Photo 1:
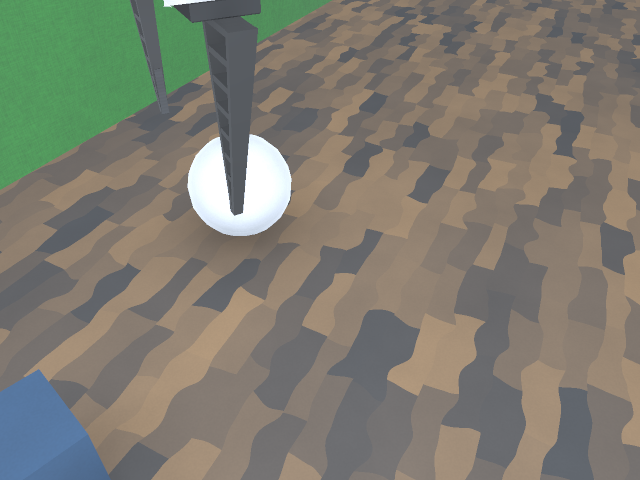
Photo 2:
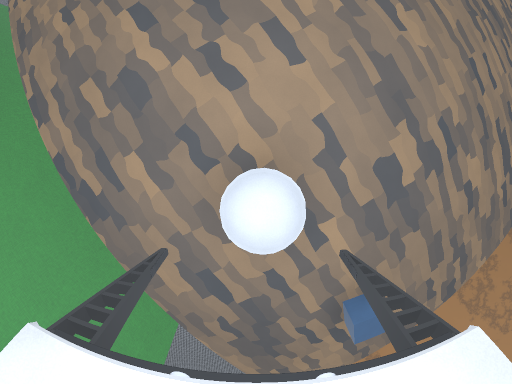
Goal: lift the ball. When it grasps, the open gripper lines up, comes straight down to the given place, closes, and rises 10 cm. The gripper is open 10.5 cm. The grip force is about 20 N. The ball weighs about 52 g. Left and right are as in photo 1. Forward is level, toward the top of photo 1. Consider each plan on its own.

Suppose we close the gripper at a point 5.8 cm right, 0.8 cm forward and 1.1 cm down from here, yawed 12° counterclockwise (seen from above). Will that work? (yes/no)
no

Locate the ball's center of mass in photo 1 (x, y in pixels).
[240, 185]

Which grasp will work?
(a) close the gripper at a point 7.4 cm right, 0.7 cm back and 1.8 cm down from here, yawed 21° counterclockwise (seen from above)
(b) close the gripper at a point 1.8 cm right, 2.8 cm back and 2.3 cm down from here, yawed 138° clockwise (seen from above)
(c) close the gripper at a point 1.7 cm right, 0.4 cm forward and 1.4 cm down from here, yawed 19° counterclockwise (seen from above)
(c)
